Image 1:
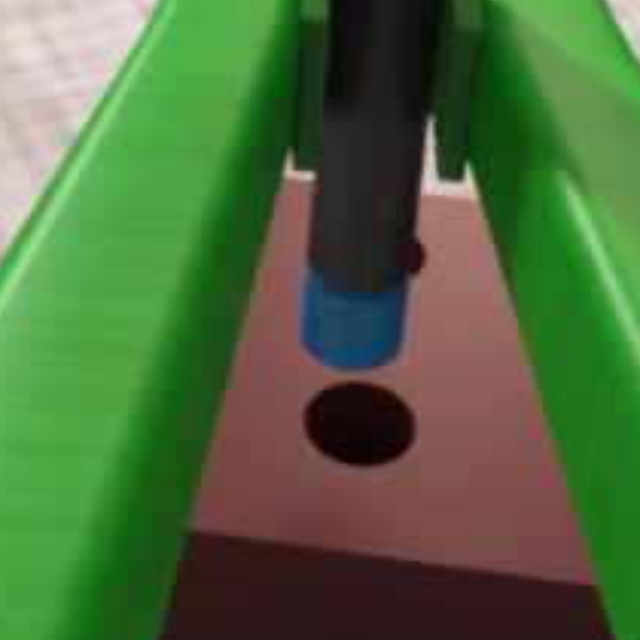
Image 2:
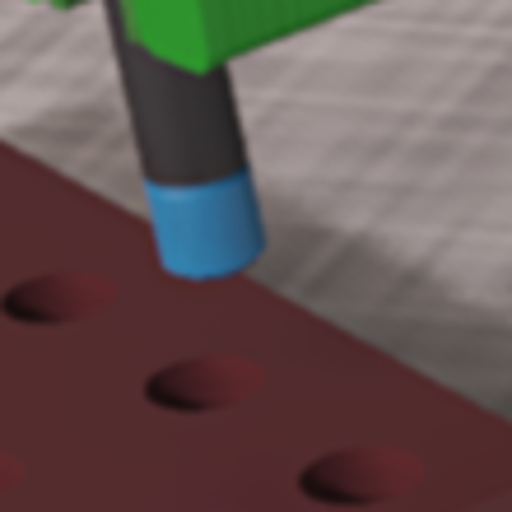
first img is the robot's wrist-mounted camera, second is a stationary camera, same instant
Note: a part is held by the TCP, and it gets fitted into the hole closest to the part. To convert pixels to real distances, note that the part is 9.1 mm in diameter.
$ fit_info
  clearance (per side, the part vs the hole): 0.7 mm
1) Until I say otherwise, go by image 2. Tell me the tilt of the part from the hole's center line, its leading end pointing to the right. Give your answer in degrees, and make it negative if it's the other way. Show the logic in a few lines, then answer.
Leading end at (217, 259)
10 mm back along its center line: (193, 155)
If it were straight, that would be at (202, 151)
The difference has a component of 8.8 px to the left
At about 11.97 px/mm, that's 8.8 / 11.97 = 0.7 mm
Its tail end leans asin(0.7 / 10) = 4° that way, so its leading end points to the right
=> 4
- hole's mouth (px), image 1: (359, 422)
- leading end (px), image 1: (350, 345)
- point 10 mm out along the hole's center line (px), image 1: (368, 343)
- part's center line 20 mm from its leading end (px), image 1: (370, 152)
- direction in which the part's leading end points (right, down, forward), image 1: [-0.06, 0.91, 0.41]
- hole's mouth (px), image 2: (204, 383)
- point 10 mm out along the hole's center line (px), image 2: (188, 278)
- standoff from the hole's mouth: 11.5 mm
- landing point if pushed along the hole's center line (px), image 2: (235, 381)
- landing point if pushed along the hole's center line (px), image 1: (340, 438)
